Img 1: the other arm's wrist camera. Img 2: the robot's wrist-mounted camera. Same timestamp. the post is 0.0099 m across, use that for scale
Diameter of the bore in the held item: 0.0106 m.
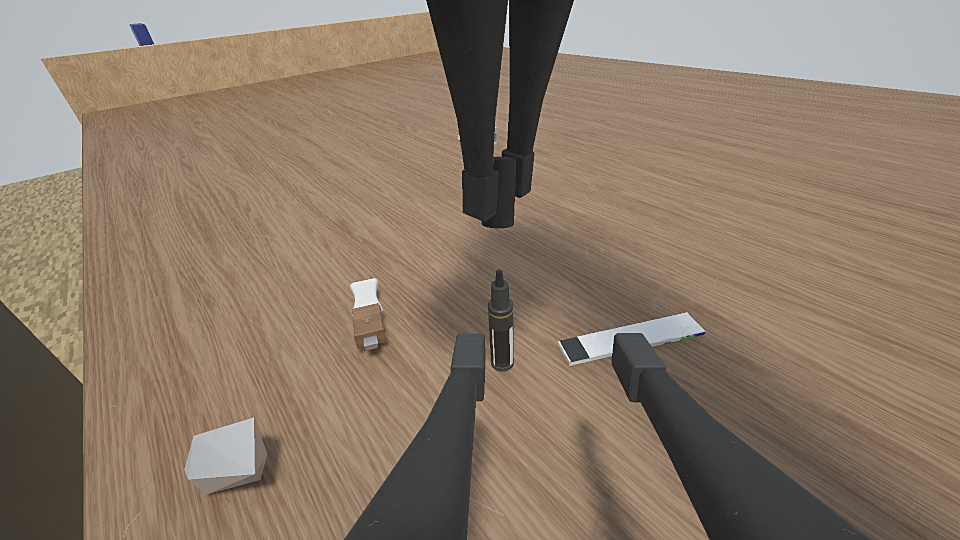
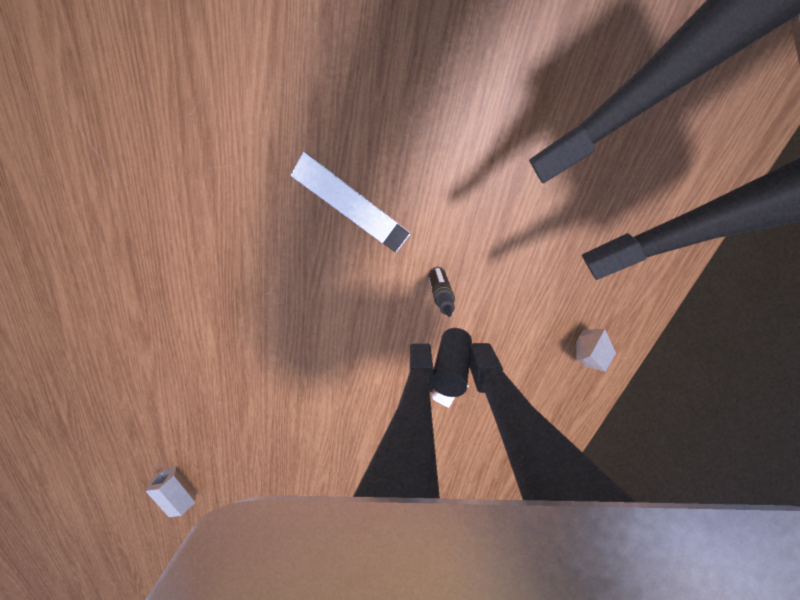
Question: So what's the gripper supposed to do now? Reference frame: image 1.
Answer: Swing the held item's rear end 3.3 deg left and 16.3 deg toward the camera, pivoting on its leading end. Then guide it straight on.
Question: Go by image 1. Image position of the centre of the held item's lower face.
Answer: (497, 224)
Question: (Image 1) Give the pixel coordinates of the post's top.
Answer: (499, 271)
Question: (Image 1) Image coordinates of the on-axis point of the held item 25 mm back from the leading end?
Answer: (499, 167)
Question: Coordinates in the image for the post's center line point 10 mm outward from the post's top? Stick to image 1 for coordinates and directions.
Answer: (498, 254)
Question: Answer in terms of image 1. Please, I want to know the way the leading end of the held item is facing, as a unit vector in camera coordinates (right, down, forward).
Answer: [-0.01, 0.94, 0.34]
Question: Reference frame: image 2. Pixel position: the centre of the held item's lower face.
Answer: (456, 339)
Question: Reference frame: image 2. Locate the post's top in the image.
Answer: (449, 314)
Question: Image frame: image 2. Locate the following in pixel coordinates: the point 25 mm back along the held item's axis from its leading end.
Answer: (450, 377)
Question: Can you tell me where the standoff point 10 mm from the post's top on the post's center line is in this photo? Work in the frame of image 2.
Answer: (451, 323)
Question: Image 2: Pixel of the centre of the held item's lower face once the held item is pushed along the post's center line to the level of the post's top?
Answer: (449, 314)
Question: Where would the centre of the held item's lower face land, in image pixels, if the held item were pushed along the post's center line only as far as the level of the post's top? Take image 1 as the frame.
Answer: (499, 271)
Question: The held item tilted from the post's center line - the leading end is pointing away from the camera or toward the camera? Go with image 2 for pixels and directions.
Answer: Toward
